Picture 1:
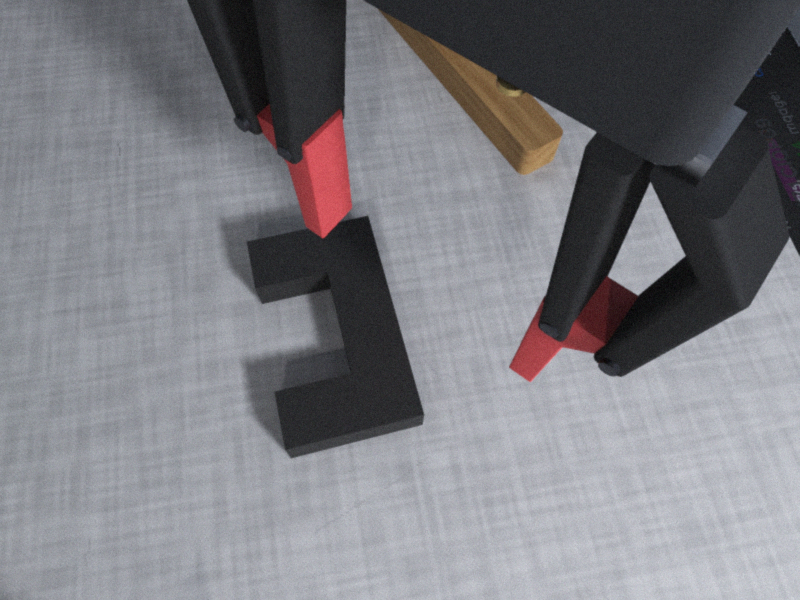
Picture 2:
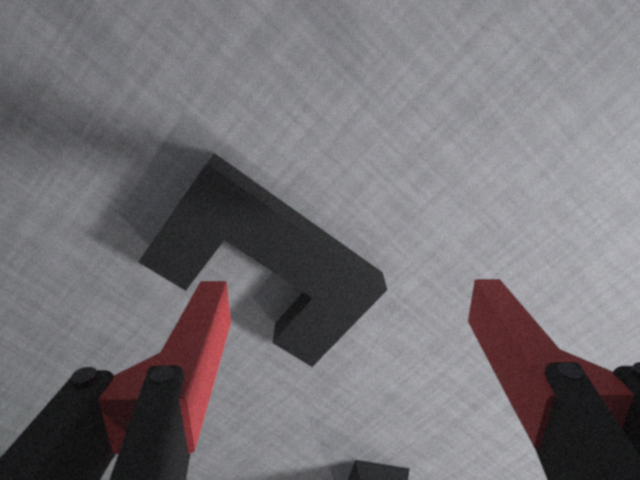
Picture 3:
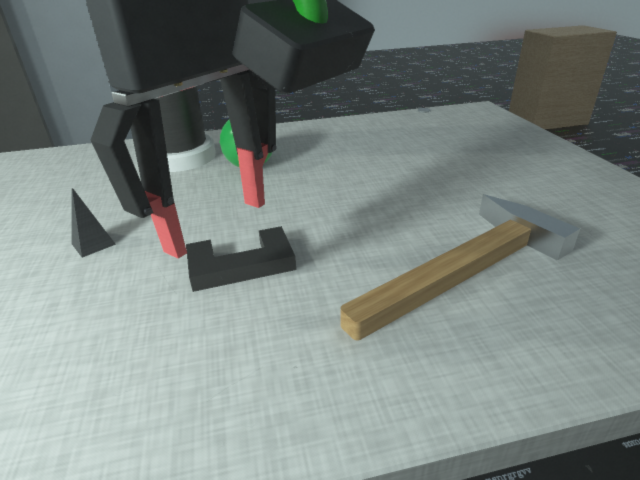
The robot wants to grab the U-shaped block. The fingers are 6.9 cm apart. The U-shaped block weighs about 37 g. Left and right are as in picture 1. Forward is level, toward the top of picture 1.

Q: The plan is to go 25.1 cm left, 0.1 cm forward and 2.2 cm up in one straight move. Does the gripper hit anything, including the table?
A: No.
